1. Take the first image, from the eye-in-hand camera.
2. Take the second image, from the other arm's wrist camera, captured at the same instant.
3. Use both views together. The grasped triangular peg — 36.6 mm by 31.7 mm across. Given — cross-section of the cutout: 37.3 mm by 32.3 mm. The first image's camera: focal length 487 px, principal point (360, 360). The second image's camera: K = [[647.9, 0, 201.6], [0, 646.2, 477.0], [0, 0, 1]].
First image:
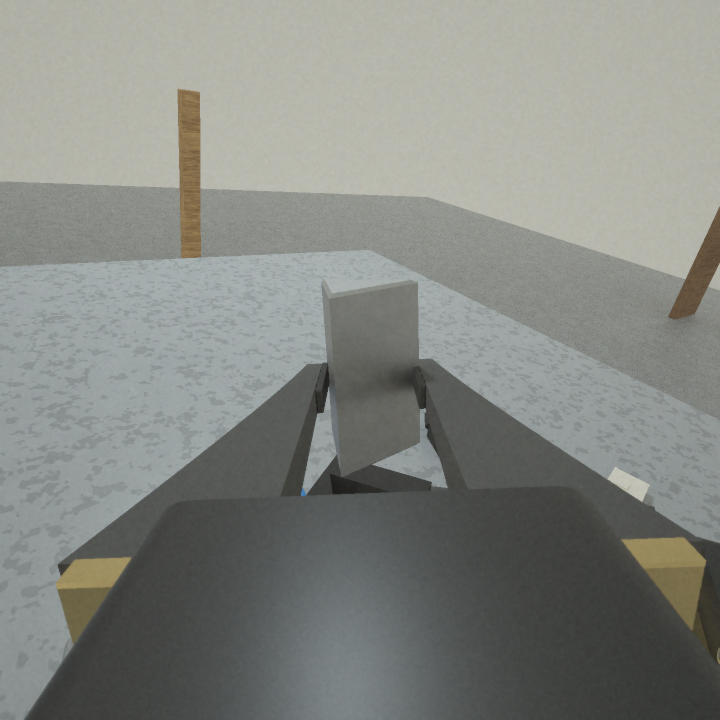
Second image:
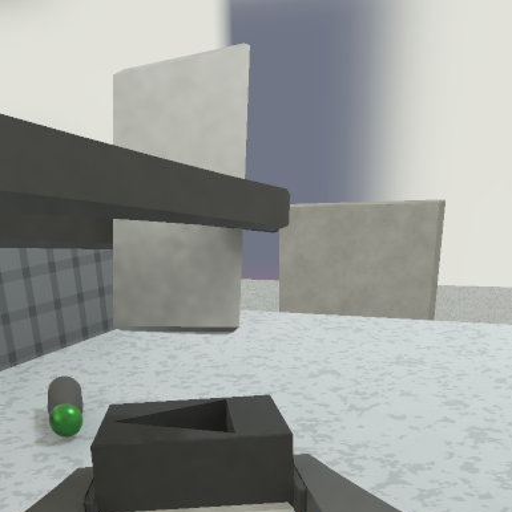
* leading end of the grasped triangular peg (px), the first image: (364, 451)
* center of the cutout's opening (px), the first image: (361, 502)
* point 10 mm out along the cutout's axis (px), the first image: (363, 482)
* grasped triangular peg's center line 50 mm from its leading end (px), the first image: (357, 319)
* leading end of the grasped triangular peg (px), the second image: (193, 332)
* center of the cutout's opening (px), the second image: (190, 416)
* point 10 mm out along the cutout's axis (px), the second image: (188, 380)
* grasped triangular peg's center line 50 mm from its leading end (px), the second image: (198, 126)
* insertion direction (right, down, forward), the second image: [0.06, 0.94, 0.34]
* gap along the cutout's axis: 22.4 mm
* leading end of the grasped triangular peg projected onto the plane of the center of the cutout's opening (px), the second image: (198, 415)
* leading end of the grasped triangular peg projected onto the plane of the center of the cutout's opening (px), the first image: (361, 498)

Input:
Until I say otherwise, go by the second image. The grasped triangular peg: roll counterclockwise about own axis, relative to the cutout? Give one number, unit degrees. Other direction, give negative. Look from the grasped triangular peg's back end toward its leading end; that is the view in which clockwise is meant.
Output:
0

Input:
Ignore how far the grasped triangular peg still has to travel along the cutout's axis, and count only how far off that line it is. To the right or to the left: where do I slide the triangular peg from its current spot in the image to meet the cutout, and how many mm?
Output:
To the left, 2.2 mm

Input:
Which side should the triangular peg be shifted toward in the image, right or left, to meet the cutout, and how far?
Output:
Left, 2.2 mm

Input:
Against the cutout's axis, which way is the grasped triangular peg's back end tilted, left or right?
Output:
right

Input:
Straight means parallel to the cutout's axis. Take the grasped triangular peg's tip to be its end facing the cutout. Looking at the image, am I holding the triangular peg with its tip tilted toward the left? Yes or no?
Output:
Yes

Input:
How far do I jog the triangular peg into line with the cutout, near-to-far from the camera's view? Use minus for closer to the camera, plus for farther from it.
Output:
-1.1 mm

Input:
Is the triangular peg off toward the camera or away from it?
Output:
away

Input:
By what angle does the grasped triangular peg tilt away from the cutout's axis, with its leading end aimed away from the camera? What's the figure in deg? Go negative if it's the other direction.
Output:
-8

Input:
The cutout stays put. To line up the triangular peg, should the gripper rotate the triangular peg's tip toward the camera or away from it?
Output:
Rotate the tip 8° away from the camera.
